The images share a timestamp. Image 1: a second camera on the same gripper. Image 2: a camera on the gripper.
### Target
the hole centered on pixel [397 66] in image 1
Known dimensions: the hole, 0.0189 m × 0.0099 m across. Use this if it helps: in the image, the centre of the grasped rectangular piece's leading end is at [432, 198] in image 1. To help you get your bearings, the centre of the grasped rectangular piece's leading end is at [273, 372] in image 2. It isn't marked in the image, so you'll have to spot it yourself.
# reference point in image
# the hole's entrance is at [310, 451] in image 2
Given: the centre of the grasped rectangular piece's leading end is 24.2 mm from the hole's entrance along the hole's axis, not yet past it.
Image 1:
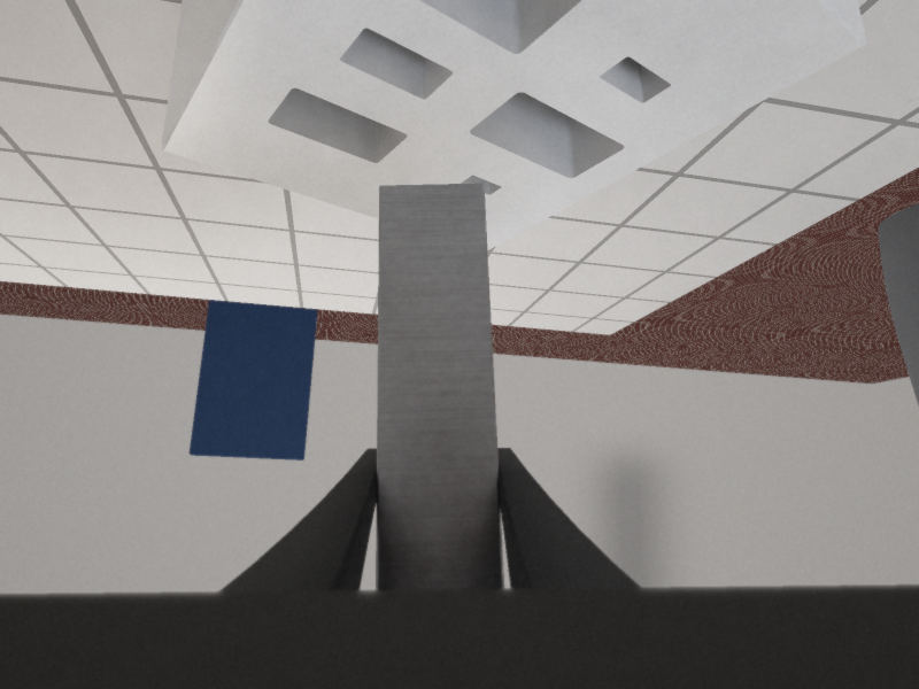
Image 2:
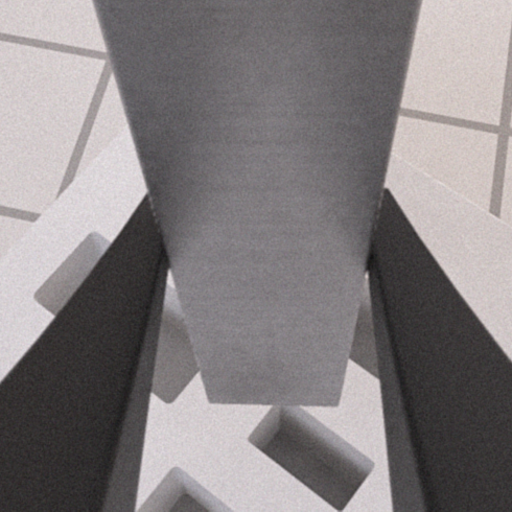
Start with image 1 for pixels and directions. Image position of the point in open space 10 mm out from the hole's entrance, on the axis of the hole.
[396, 112]
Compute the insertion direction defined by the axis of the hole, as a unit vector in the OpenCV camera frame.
[-0.01, -0.96, 0.29]
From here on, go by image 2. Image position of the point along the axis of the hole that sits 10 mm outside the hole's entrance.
[313, 436]
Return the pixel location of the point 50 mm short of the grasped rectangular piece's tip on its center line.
[268, 229]
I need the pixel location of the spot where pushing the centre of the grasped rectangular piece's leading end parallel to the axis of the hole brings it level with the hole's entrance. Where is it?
[271, 416]
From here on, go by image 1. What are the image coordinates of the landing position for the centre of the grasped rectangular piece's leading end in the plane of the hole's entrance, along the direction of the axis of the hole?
[432, 86]
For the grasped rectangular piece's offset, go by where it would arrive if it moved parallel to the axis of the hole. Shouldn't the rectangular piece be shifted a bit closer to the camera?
Yes
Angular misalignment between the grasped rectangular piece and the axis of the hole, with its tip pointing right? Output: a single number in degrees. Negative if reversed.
-1
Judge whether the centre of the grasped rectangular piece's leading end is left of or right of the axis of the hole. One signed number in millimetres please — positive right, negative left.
6.7
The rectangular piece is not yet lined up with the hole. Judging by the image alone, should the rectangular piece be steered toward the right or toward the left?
Toward the left
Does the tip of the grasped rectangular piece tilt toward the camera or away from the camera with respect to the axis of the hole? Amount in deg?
Away, 2 deg
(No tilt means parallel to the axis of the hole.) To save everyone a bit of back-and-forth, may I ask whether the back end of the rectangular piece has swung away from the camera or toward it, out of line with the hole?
Toward
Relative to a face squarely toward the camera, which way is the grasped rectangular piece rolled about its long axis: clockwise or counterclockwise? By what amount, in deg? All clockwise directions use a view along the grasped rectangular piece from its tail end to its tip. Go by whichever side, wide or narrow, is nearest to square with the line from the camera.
Counterclockwise, 1 deg
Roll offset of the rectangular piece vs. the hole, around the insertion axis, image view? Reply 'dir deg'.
ccw 36
